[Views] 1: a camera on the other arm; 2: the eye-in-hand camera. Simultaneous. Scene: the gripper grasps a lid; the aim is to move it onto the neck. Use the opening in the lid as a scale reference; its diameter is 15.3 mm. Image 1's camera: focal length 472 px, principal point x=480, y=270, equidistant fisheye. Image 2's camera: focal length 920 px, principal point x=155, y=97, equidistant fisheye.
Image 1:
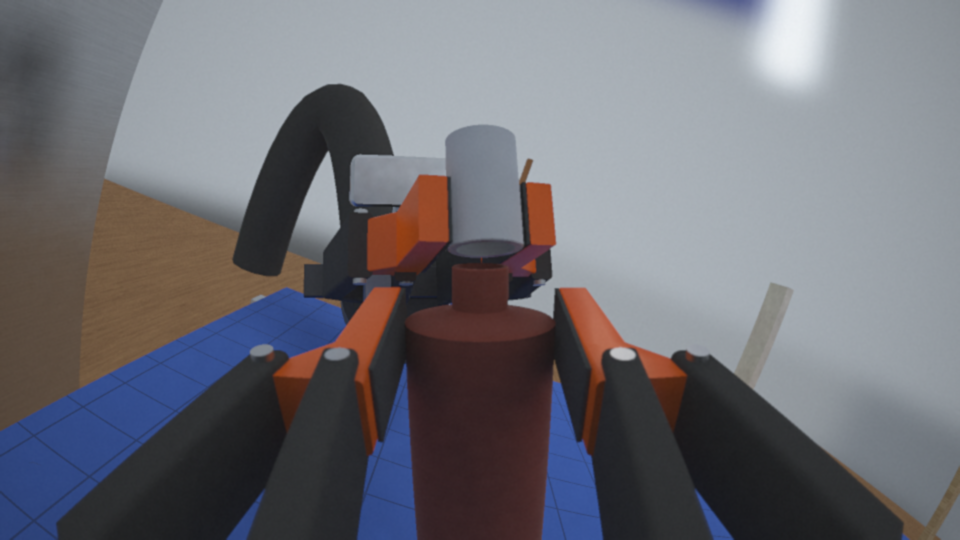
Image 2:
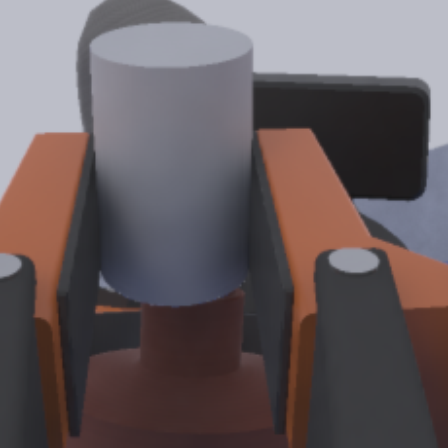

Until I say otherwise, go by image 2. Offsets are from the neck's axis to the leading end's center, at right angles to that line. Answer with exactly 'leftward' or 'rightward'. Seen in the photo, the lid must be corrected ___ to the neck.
rightward
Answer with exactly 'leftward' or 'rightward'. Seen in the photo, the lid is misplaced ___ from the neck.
leftward
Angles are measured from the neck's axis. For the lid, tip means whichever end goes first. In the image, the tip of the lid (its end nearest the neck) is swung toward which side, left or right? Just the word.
right
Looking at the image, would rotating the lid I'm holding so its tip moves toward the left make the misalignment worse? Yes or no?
No
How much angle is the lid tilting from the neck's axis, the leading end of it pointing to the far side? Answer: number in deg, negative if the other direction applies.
+19
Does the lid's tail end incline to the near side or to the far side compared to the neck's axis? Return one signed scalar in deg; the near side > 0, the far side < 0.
+19
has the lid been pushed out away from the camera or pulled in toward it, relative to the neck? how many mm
pulled in toward the camera, 4.2 mm
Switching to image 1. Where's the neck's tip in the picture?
x=480, y=266
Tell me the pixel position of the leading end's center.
x=485, y=249
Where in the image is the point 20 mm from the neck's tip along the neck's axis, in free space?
x=480, y=185
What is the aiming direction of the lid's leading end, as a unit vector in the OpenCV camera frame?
[0.04, 0.98, -0.19]
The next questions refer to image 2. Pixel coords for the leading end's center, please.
x=174, y=268
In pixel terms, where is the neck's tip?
x=193, y=289
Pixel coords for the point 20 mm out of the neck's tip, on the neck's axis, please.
x=198, y=146
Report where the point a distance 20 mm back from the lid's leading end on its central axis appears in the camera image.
x=172, y=128
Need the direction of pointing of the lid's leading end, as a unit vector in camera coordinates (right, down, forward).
[0.02, 0.94, 0.33]
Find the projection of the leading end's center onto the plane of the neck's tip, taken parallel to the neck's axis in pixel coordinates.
x=173, y=295
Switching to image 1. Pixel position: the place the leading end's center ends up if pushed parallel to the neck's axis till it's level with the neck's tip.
x=485, y=263
